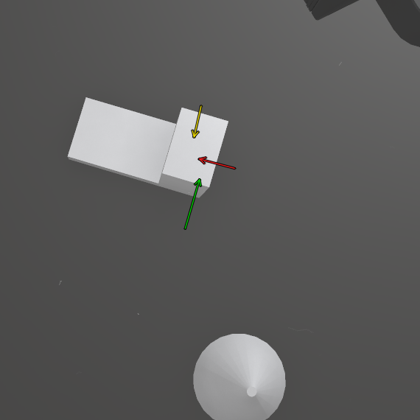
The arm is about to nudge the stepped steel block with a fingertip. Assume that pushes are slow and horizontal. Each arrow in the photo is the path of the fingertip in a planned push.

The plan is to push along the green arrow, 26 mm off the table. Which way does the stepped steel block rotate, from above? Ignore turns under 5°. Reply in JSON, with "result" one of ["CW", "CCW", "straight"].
{"result": "CCW"}
